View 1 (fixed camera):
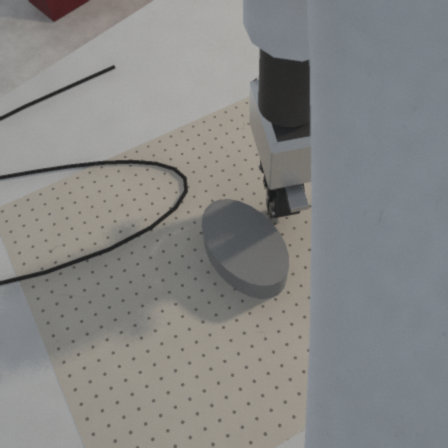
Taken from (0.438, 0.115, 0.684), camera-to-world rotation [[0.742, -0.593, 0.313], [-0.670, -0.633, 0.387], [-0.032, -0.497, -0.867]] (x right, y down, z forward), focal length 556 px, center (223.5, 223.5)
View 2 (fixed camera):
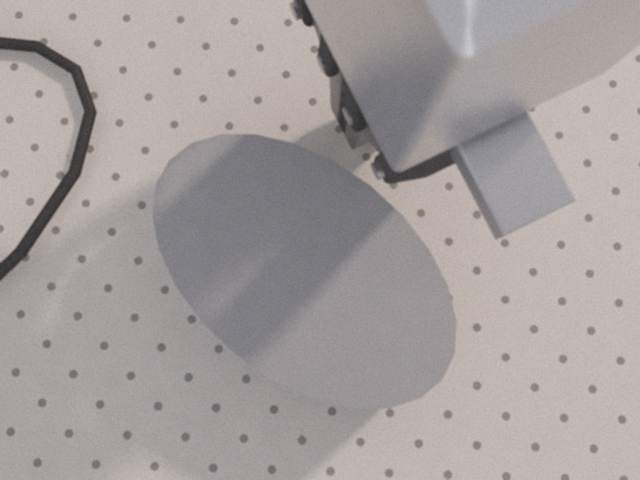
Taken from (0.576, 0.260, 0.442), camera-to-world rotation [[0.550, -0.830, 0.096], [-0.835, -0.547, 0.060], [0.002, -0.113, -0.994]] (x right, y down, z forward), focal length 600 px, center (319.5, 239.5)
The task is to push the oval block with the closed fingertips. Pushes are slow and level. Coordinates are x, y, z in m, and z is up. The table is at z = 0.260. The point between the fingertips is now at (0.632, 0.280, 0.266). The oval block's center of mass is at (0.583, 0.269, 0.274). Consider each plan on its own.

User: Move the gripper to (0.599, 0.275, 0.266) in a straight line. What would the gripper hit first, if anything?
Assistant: The oval block

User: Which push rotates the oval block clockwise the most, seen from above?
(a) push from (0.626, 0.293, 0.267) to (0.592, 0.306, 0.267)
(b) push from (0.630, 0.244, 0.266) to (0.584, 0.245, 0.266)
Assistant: (b)

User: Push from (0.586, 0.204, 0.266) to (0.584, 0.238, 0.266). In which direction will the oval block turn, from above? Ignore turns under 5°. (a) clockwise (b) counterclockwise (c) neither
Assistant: c

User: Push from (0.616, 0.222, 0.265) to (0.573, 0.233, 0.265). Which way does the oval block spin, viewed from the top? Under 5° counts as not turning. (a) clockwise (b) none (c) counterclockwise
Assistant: a

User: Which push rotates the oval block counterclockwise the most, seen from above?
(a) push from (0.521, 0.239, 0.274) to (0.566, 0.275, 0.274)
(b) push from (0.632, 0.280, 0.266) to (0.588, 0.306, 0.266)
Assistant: (b)

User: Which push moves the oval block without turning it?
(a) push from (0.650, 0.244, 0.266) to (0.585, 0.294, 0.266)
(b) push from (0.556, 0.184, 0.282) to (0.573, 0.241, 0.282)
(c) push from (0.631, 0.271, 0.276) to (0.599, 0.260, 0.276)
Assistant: (b)

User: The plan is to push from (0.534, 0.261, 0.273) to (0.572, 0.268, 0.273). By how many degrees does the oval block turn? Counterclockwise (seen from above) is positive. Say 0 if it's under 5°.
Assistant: 0

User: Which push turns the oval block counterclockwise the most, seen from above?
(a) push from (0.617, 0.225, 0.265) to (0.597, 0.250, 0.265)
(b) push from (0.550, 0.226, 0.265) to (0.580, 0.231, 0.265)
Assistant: (b)

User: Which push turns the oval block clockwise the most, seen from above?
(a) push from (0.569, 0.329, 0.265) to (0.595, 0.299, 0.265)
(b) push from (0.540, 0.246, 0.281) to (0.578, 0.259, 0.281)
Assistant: (a)

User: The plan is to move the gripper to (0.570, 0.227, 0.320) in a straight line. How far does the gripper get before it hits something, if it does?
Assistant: About 0.016 m
